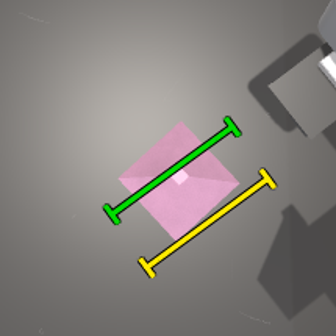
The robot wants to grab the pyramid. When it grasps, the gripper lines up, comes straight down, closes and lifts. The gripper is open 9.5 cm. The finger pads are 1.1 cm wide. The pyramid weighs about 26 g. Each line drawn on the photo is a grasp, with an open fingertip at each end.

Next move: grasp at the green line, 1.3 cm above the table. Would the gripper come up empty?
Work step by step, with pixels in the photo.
Open fingertips: (111, 214) and (232, 126)
Way in: clear.
The fingers overlap it by 1.0 cm from their tips.
They meet a corner or a slope.
That's too steep for friction to hold.
Answer: Yes
